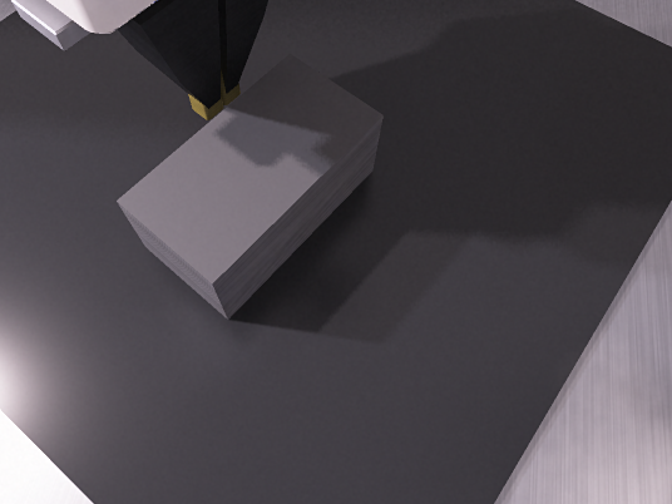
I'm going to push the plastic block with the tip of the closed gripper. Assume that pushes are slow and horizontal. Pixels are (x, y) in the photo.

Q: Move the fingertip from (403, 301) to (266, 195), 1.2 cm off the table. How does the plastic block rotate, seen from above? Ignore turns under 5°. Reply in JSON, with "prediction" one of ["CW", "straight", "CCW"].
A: {"prediction": "straight"}
